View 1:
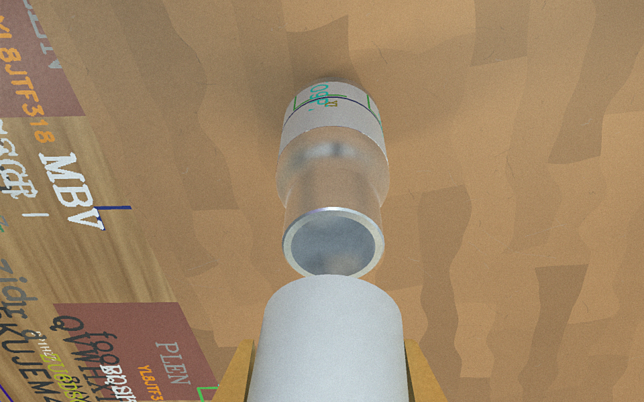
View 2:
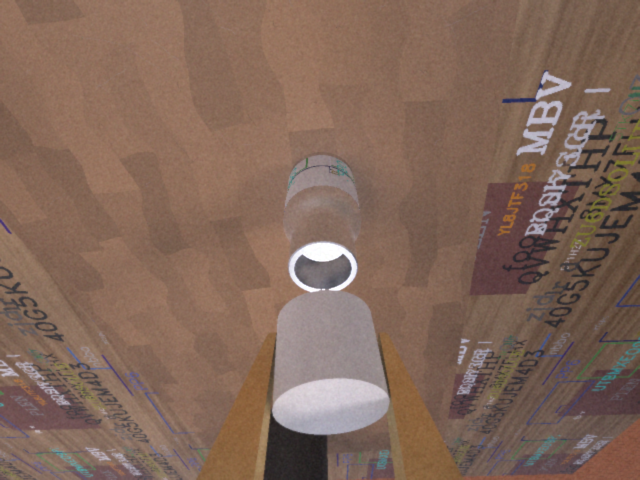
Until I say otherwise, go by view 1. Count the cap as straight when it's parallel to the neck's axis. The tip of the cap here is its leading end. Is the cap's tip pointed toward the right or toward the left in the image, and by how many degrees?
Toward the right, 3°
